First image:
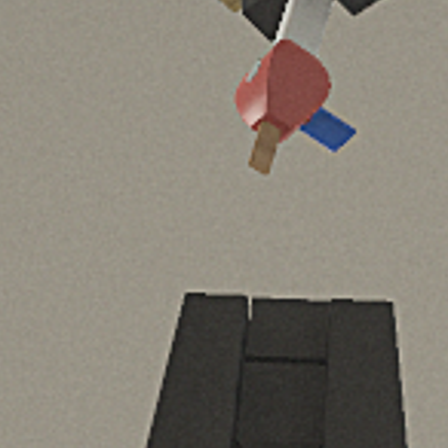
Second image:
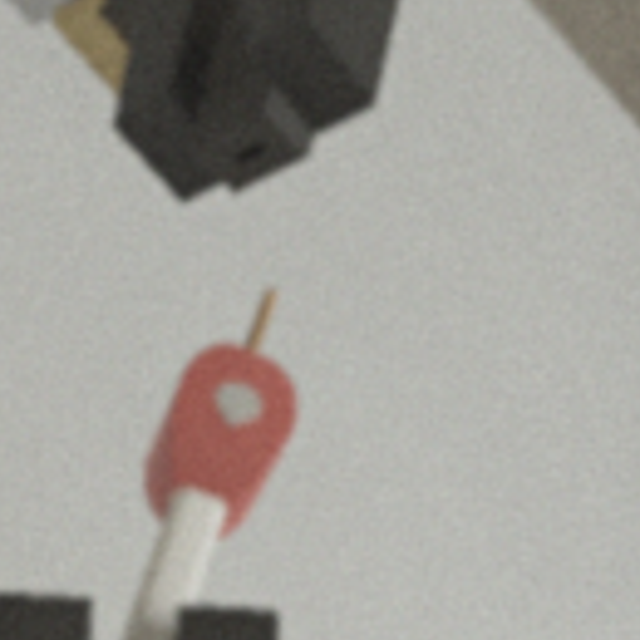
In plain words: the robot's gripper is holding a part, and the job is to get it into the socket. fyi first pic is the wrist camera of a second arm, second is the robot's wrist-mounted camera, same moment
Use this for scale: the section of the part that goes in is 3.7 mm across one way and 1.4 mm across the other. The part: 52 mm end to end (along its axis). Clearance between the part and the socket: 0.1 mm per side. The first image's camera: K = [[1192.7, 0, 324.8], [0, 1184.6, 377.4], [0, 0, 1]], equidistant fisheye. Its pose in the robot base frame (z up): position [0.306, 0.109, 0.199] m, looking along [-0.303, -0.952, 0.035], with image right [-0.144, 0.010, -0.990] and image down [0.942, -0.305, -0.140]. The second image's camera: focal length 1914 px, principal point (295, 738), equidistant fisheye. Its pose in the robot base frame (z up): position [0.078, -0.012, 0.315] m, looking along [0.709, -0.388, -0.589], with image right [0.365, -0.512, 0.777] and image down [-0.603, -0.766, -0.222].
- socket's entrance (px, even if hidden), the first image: (291, 316)
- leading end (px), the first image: (258, 168)
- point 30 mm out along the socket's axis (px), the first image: (303, 163)
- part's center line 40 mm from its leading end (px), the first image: (308, 10)
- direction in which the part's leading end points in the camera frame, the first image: [-0.17, 0.80, -0.57]
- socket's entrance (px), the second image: (250, 153)
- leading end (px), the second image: (268, 300)
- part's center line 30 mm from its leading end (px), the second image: (183, 542)
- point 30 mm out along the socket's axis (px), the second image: (211, 339)
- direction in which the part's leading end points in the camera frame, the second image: [0.23, -0.81, 0.54]
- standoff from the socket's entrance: 28.3 mm
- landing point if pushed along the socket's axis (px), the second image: (299, 126)
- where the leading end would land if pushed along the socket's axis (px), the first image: (242, 313)

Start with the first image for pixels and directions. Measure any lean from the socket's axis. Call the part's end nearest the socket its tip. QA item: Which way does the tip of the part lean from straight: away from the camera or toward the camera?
The tip leans 2° away from the camera.

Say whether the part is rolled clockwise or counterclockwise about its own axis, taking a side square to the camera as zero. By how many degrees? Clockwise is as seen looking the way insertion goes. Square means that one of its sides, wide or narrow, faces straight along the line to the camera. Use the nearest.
Can't tell exactly from this view: probably between 15° counterclockwise and 55° counterclockwise. I'd look again from closer, or from another side.

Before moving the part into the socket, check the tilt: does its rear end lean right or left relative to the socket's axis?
right

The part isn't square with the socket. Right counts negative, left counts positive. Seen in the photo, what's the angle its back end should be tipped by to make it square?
7°

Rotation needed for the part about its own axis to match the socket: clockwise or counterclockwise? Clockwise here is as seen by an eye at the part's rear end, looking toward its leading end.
clockwise

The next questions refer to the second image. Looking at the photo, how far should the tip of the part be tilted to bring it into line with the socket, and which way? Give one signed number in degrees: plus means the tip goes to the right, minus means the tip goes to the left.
-7°

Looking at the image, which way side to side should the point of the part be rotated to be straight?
Left
